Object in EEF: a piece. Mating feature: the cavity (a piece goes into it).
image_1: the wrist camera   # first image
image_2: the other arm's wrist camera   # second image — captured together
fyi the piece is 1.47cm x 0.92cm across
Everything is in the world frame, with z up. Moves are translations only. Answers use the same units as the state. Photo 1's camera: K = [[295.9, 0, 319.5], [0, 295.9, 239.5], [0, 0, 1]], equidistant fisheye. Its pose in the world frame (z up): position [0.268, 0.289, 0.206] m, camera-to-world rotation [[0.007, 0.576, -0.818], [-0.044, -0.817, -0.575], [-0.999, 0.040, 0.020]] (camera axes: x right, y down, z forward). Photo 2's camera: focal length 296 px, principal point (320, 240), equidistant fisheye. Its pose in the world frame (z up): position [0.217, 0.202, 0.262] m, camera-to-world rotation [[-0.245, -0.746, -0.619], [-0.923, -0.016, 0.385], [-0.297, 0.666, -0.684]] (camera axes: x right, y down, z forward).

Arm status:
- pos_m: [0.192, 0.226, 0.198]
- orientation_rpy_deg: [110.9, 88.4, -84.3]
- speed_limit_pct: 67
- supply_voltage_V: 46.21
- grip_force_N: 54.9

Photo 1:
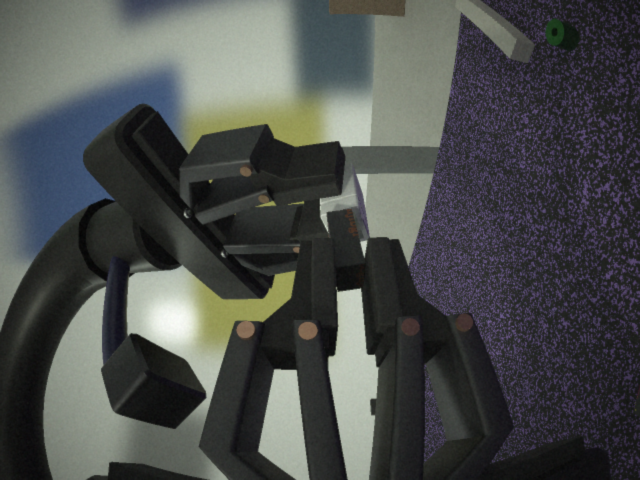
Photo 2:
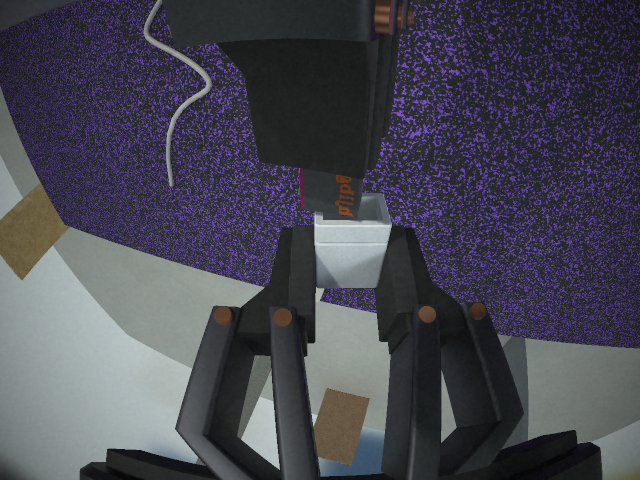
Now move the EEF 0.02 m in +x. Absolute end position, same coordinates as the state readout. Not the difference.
[0.212, 0.226, 0.198]
